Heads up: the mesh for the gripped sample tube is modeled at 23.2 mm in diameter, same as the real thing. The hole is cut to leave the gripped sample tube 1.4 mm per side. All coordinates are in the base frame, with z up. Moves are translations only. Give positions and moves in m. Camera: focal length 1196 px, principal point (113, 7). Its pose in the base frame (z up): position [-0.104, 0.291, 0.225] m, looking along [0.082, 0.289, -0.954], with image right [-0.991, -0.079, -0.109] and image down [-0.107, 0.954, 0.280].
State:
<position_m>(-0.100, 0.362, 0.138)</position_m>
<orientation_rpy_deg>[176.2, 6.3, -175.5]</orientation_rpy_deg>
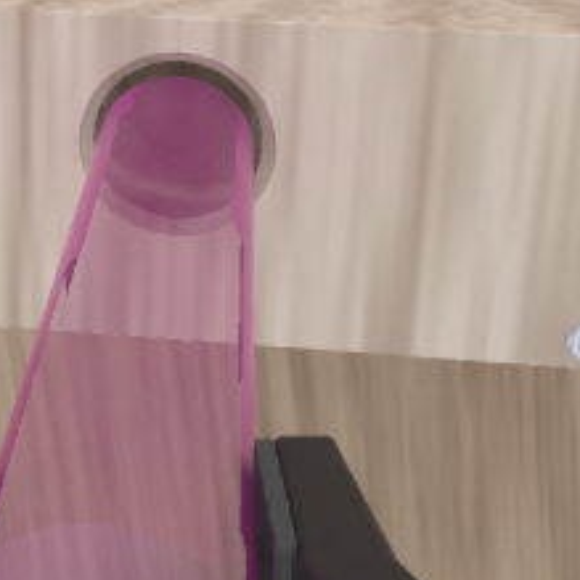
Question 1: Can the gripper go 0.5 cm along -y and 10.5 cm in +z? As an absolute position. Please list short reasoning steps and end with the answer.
Now at (-0.100, 0.362, 0.138)
Move by (0.000, -0.005, 0.105)
x: -0.100 + 0.000 = -0.100
y: 0.362 - 0.005 = 0.357
z: 0.138 + 0.105 = 0.243
Answer: (-0.100, 0.357, 0.243)

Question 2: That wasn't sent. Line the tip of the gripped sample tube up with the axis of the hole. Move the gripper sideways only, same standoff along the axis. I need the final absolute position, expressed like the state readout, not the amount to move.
(-0.100, 0.362, 0.138)
